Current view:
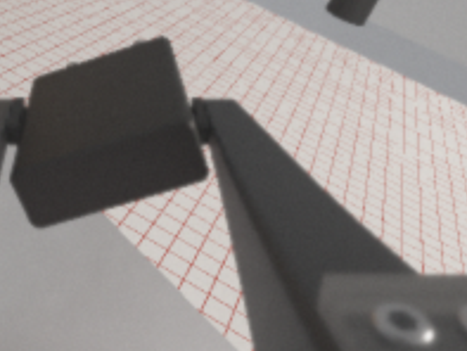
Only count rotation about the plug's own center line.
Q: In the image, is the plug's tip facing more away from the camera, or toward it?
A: Away

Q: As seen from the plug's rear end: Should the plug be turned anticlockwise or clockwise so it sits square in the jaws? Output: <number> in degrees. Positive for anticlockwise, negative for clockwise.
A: -19.0

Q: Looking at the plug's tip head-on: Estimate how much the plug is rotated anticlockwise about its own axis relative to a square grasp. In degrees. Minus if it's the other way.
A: -19.0

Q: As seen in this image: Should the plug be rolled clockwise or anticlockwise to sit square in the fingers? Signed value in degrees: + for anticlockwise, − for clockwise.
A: -19.0

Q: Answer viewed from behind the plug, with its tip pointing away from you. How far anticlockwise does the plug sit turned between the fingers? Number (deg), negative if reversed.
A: 19.0
